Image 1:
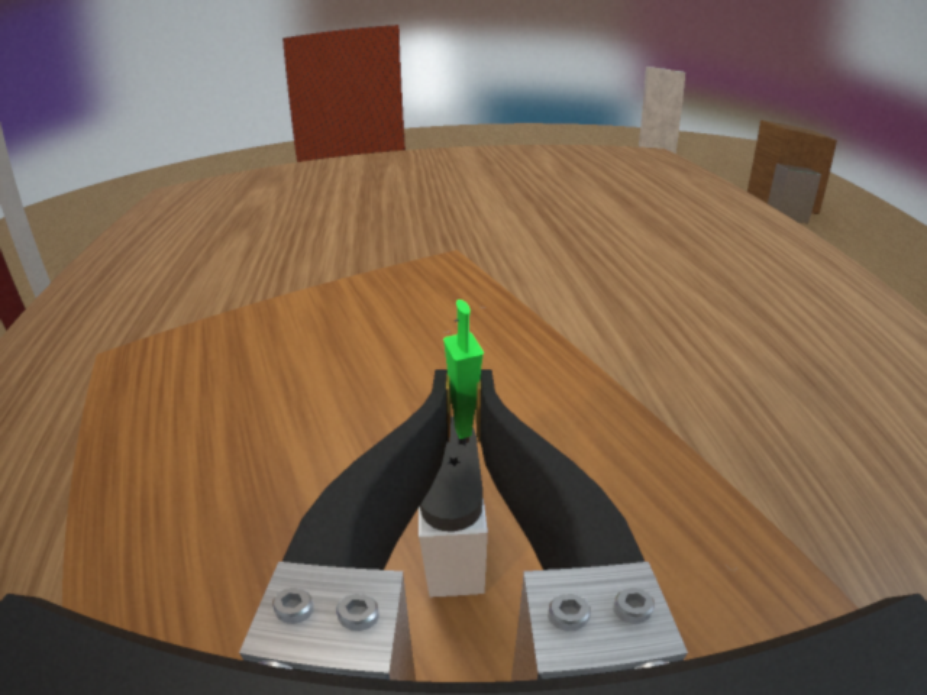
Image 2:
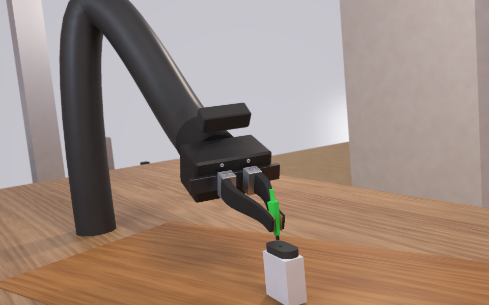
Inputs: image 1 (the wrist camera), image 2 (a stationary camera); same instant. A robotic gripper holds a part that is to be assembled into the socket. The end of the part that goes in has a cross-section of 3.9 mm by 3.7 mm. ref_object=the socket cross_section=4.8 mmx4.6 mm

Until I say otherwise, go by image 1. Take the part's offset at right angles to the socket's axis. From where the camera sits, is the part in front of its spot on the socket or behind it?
behind
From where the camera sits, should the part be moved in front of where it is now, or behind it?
in front
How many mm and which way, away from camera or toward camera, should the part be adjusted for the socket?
1.3 mm toward the camera.
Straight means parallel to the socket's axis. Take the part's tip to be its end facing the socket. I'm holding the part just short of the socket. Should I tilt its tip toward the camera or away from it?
Toward the camera.
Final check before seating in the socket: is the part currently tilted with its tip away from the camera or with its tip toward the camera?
It is tilted with its tip 3° away from the camera.
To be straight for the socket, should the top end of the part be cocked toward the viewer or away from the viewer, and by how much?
Away from the viewer, 3°
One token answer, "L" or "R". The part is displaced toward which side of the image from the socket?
R
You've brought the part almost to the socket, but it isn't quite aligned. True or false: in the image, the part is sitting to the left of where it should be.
False
